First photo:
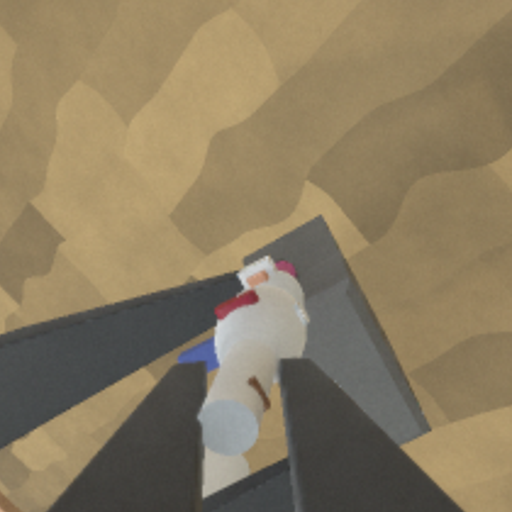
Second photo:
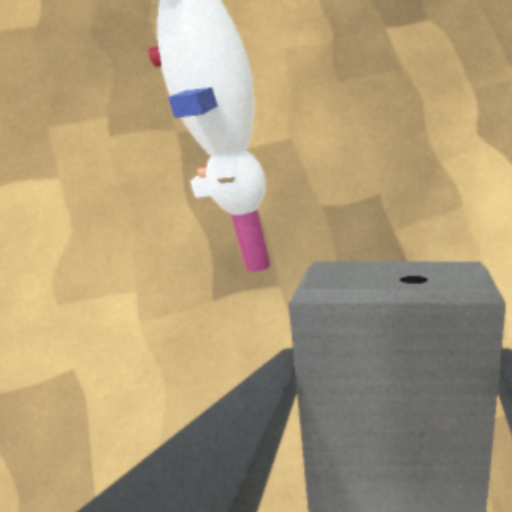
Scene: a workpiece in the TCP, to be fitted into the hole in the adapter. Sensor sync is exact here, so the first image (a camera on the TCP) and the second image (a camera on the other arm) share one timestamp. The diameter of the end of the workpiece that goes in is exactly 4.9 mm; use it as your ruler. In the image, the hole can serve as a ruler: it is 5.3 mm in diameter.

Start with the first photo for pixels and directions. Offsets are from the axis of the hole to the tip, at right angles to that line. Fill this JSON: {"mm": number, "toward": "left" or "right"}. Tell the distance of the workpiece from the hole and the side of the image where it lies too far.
{"mm": 3.7, "toward": "left"}
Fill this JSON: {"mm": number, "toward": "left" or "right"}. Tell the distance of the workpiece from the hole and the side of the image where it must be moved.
{"mm": 3.7, "toward": "right"}
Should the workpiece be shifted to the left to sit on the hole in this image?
No
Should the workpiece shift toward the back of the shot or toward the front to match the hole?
Toward the back
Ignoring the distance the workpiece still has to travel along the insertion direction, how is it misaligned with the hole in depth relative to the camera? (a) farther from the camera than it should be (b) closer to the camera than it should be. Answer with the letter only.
b
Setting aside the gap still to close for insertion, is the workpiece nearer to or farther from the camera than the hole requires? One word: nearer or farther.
nearer
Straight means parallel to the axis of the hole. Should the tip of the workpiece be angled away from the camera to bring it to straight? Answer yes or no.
no
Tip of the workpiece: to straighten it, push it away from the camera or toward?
Toward
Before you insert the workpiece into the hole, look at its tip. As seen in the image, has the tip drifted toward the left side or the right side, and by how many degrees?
The right side, 9 degrees
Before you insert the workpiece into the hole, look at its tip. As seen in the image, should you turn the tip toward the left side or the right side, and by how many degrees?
The left side, 9 degrees
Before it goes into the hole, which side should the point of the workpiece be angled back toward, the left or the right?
It should be angled back toward the left.
